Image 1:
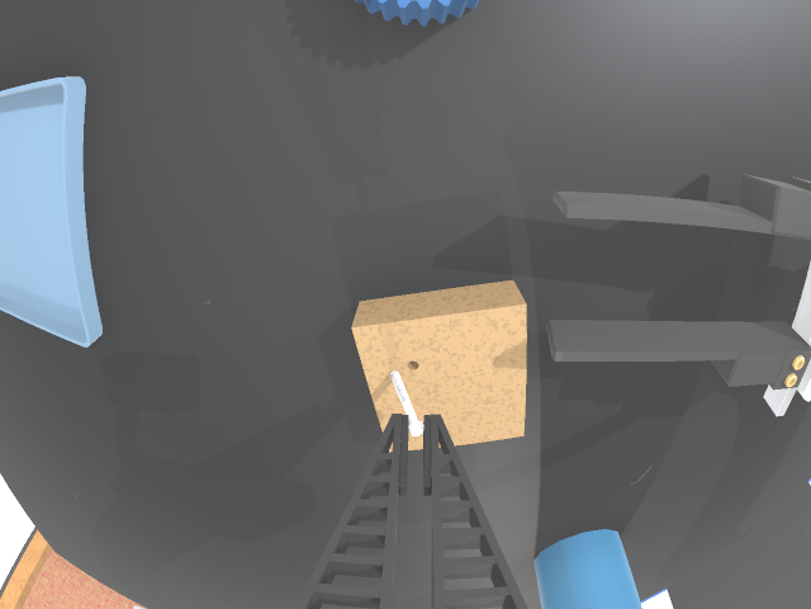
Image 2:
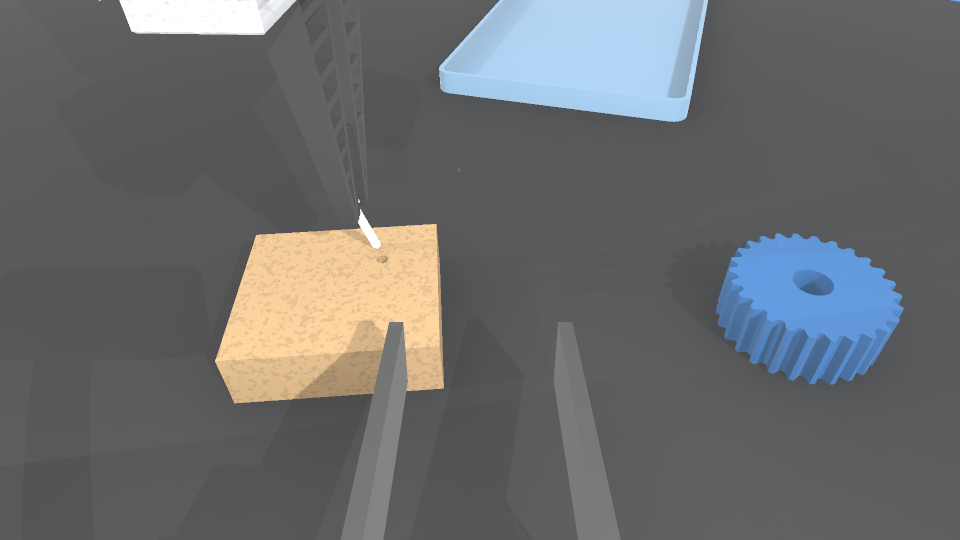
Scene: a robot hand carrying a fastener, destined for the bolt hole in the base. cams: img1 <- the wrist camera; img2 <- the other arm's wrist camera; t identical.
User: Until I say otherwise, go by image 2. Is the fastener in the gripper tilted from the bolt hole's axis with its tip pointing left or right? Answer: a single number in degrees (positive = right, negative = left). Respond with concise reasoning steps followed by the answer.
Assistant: Tip at [376, 245]
10 mm back along its center line: [366, 228]
If it were straight, that would be at [372, 221]
The difference has a component of 6.9 px left
At about 3.09 px/mm, that's 6.9 / 3.09 = 2.2 mm
Its tail end leans asin(2.2 / 10) = 13° that way, so its tip points right
=> 13
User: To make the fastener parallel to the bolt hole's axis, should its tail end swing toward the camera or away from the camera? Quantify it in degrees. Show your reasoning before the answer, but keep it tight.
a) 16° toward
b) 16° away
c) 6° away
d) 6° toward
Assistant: Tip at [376, 245]
10 mm back along its center line: [366, 228]
If it were straight, that would be at [372, 221]
The difference has a component of 4.8 px toward the camera
At about 1.81 px/mm, that's 4.8 / 1.81 = 2.7 mm
Its tail end leans asin(2.7 / 10) = 16° that way, so its tip points away from the camera
=> b
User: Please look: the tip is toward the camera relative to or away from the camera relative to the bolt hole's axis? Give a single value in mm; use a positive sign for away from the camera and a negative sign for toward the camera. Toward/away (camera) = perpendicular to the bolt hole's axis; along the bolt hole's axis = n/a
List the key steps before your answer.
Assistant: Image 2: tip at [376, 245], bolt hole at [382, 259]
Image 1: tip at [394, 373], bolt hole at [413, 365]
Let g be the gap along the axis, d the offset away from image 2's camera, and s the offset to the right in image 2
s ≈ -1.0 mm
In image 2 it looks 5.1 mm out along the axis: 0.77 g + 0.63 d = 5.1
In image 1 it looks -6.5 mm across the axis (right is positive): -0.94 d - 0.33 s = -6.5
Solving: g = 0.7 mm, d = 7.3 mm
=> 7.3
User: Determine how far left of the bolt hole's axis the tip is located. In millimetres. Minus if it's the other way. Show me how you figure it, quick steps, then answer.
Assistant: Tip at [376, 245], bolt hole at [382, 259]
Gap along the axis ≈ 0.6 mm
Pushed straight in, it lands at [377, 246]
Its miss has a component of 3.0 px left
Scale that way ≈ 3.0 px/mm
Offset = 3.0 / 3.0 = 1.0 mm
=> 1.0
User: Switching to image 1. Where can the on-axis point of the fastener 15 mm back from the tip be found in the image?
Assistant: [407, 404]
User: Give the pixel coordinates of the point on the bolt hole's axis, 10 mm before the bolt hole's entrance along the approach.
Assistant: [412, 383]
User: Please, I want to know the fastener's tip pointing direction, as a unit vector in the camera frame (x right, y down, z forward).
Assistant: [-0.29, -0.56, 0.77]
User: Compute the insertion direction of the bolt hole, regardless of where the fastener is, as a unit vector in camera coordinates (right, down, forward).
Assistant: [0.03, -0.47, 0.88]
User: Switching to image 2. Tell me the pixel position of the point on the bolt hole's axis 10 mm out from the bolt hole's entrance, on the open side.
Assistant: [378, 235]
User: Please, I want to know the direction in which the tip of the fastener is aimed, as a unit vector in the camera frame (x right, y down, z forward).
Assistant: [0.18, 0.50, 0.85]
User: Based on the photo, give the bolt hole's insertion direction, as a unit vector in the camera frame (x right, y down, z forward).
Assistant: [0.02, 0.75, 0.66]
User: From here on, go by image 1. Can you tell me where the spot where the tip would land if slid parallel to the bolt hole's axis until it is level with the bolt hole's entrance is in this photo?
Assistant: [394, 372]
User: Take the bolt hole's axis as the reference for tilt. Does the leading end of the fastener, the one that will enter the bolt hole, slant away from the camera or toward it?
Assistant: toward
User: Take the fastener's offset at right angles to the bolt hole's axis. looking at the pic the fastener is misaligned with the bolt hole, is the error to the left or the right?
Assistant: to the left
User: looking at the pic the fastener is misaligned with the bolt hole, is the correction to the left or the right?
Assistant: to the right
